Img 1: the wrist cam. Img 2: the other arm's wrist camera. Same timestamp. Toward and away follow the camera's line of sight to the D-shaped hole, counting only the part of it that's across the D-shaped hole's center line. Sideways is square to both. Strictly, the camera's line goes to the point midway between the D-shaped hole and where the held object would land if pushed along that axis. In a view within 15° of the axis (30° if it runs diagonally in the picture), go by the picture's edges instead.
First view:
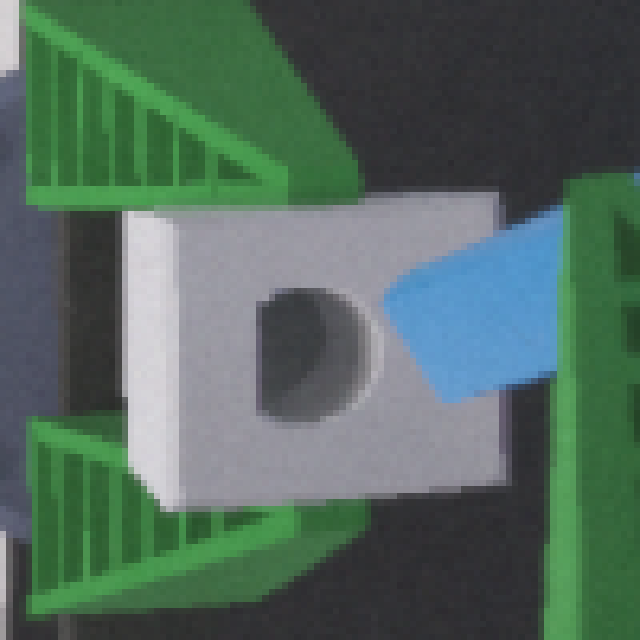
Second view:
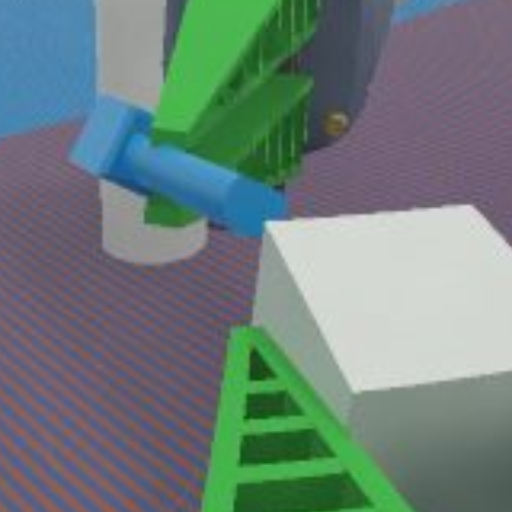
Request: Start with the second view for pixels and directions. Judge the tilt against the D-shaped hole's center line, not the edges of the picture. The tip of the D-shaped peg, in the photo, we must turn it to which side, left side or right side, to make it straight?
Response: left

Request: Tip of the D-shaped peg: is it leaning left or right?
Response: Right.

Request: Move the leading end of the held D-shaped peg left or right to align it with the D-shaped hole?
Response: Right

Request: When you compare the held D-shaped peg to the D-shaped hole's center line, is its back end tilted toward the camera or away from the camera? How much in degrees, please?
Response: Away, 6°

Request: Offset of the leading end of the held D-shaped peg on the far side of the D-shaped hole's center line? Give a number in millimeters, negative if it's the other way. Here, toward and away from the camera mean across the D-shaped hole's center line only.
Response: 1.1

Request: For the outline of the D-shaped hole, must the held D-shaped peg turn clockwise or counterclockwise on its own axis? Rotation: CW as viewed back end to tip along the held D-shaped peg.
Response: Clockwise
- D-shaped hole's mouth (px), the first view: (306, 355)
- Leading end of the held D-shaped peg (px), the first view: (443, 332)
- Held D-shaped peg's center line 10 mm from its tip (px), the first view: (522, 305)
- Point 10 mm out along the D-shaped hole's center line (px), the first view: (331, 366)
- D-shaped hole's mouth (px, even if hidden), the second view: (354, 295)
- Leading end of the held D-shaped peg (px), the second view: (256, 203)
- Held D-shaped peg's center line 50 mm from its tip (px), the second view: (127, 146)
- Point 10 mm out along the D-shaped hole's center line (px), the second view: (327, 251)
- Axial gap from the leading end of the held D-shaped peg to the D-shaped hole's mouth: 29.9 mm
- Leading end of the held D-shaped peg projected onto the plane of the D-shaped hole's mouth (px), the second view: (319, 324)
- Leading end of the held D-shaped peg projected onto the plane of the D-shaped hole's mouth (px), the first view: (350, 307)

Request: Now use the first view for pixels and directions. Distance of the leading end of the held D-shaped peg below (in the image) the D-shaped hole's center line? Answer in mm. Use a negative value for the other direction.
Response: -3.4
